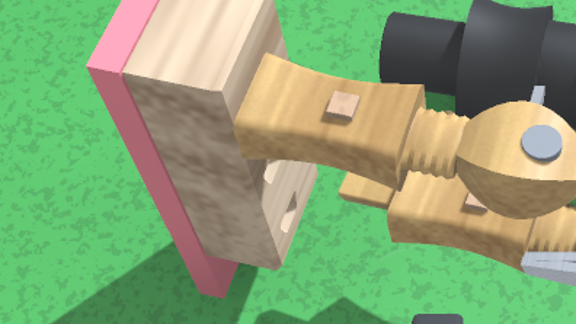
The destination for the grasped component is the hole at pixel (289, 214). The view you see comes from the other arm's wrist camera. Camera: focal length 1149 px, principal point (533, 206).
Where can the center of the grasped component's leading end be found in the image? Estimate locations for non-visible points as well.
(346, 184)
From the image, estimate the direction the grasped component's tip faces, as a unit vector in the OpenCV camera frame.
[-0.96, -0.21, 0.18]
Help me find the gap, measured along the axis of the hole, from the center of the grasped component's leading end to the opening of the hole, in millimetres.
10.1
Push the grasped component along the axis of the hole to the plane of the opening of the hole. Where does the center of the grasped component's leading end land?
(304, 175)
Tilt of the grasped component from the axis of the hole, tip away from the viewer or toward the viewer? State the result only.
away
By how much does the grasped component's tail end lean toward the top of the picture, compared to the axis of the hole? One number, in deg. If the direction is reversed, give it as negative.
-0.7
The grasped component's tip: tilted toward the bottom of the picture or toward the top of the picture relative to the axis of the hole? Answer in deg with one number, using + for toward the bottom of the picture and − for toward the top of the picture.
-0.7
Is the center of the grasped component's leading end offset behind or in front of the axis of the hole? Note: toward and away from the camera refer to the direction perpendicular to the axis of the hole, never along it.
behind
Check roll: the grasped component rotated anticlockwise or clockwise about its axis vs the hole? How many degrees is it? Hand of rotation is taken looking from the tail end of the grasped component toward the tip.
2.9 deg clockwise
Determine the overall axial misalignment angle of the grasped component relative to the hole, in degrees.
5.1
